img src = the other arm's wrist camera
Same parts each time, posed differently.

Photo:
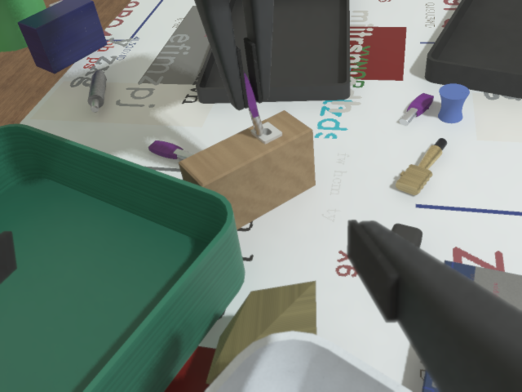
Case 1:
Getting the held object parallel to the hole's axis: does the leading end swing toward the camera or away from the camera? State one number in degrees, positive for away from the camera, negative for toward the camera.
2
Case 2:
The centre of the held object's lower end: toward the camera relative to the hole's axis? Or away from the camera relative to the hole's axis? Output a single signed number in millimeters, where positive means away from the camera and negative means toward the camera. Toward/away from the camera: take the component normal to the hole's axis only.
-2
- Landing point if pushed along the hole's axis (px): [260, 134]

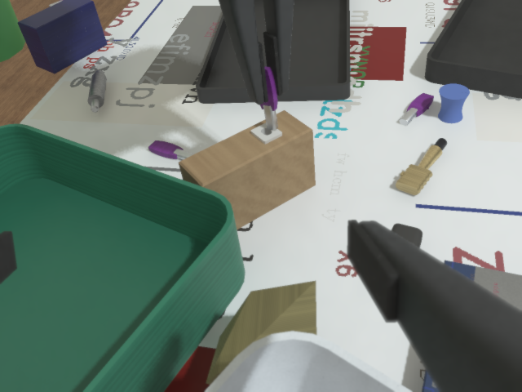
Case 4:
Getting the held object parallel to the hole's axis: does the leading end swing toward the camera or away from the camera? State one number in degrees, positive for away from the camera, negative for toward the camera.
5
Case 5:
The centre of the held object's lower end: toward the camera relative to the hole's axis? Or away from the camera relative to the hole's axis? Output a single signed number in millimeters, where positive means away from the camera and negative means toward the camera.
2
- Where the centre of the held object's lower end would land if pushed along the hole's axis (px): [272, 128]

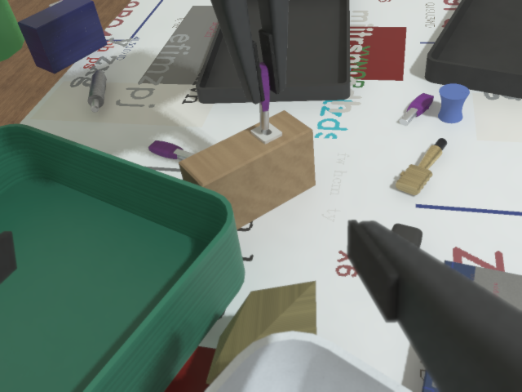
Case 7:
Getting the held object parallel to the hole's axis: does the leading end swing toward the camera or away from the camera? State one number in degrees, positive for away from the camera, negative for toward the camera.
3
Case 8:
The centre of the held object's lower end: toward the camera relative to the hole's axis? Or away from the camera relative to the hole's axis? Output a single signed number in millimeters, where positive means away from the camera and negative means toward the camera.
-1
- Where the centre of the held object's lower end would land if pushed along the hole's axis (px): [265, 132]

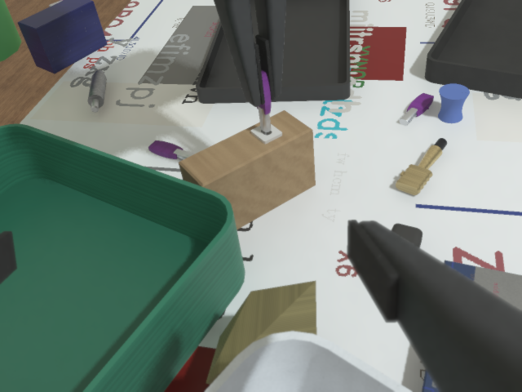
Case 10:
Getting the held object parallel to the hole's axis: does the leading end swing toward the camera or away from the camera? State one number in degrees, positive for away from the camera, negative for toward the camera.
0
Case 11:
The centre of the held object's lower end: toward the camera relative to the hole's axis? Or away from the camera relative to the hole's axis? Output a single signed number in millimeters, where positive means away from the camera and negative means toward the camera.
0
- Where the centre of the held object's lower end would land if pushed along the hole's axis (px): [266, 131]

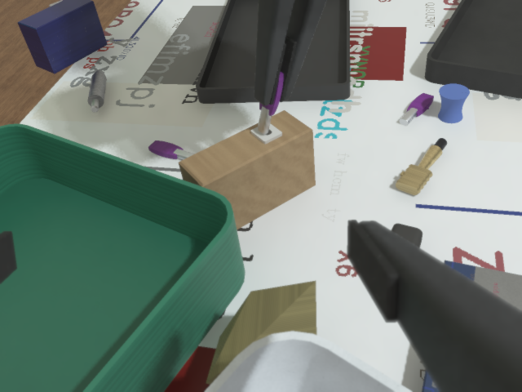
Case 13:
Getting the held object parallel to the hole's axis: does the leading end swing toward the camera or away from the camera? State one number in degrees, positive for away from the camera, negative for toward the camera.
3
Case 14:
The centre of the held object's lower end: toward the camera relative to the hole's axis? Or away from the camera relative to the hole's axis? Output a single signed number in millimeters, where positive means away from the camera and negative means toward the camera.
-1
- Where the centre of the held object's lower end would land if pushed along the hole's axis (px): [263, 133]

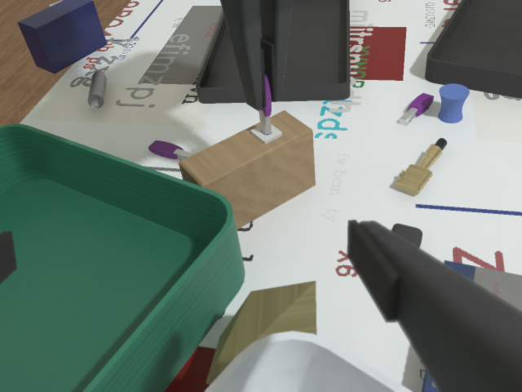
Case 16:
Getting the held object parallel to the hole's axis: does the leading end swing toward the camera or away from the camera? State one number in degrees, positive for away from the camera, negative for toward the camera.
0
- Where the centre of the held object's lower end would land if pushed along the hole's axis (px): [266, 131]

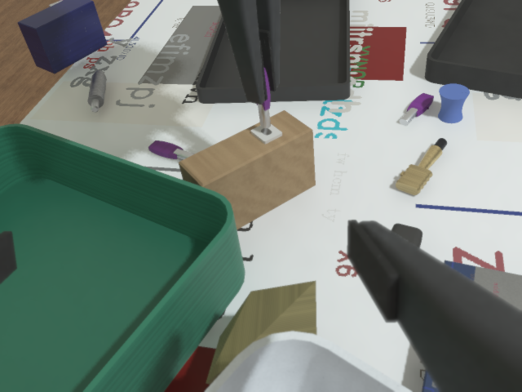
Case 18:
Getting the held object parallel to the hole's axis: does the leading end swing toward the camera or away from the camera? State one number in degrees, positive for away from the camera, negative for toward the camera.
0
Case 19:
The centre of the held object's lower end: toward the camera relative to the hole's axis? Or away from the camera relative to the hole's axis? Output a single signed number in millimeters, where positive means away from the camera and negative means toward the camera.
0
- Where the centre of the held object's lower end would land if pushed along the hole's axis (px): [266, 131]

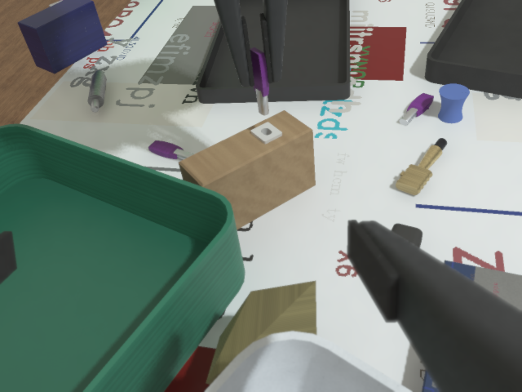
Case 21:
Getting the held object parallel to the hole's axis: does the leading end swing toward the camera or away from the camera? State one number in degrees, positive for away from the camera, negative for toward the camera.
0
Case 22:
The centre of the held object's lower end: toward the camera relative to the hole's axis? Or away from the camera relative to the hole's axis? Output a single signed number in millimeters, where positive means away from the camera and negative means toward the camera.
0
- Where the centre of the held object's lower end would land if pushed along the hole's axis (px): [266, 131]
